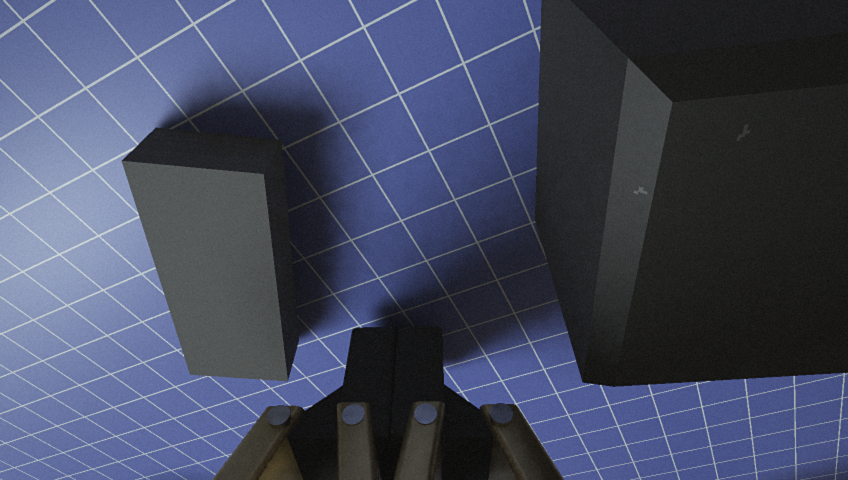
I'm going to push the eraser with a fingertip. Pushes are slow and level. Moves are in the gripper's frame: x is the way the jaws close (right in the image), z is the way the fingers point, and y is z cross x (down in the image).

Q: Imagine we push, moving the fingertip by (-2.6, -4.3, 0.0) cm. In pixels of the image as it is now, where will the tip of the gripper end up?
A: (260, 225)

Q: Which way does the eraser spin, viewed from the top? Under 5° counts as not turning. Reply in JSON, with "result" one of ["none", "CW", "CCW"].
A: {"result": "CCW"}
